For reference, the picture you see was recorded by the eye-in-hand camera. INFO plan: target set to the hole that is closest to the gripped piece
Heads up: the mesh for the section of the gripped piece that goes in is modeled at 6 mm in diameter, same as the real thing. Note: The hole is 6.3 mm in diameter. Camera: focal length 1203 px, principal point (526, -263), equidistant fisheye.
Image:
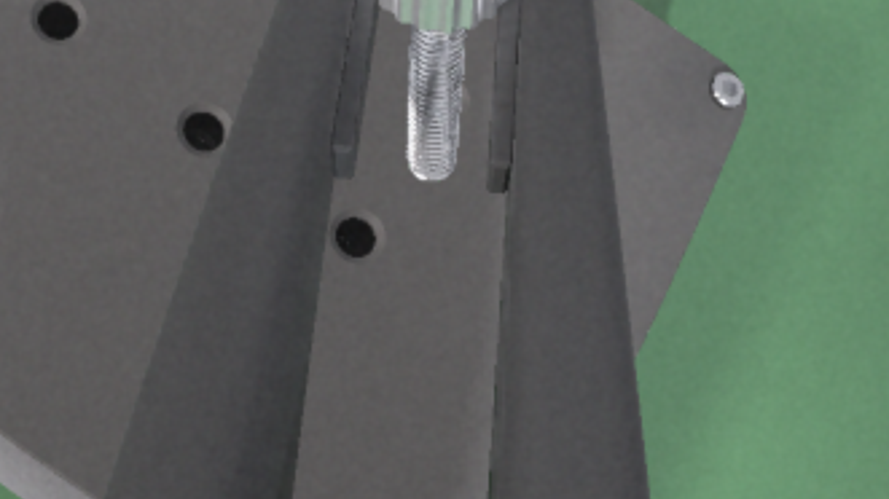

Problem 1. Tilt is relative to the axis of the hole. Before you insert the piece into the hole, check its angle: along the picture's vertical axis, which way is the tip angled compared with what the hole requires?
Down
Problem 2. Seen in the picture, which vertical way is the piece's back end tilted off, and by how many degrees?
Up, 15°
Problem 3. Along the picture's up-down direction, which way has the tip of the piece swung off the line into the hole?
Downward
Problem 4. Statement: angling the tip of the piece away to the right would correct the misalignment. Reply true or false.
false
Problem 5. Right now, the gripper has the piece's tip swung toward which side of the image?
Right
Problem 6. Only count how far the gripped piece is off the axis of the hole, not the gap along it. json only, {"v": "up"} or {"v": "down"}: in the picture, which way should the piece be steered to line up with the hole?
{"v": "down"}
